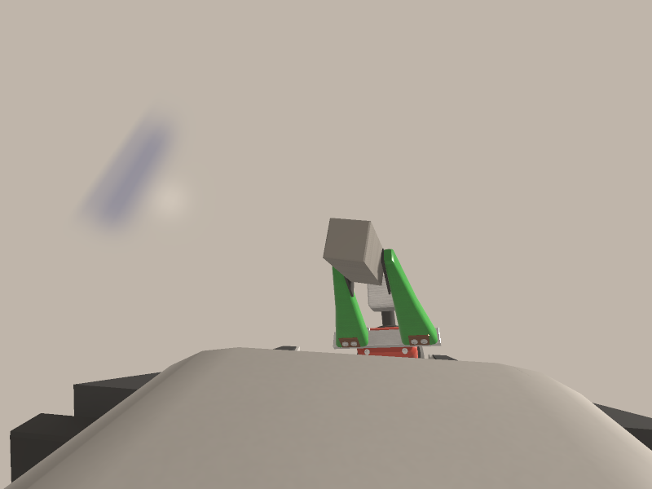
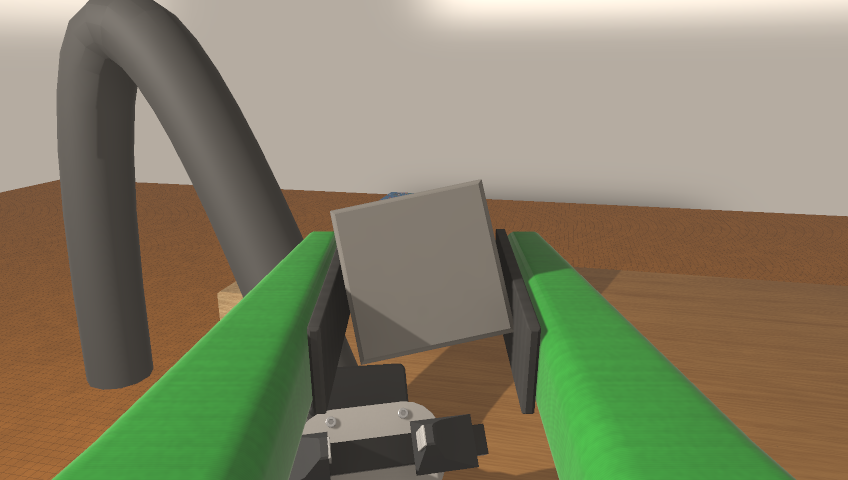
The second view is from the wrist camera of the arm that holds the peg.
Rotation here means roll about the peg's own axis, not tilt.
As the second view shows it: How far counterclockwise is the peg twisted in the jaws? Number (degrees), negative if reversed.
12
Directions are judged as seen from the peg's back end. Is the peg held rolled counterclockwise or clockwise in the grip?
Counterclockwise
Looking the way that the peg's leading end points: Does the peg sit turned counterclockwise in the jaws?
Yes
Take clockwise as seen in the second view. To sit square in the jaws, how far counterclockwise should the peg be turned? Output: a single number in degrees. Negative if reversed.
-12
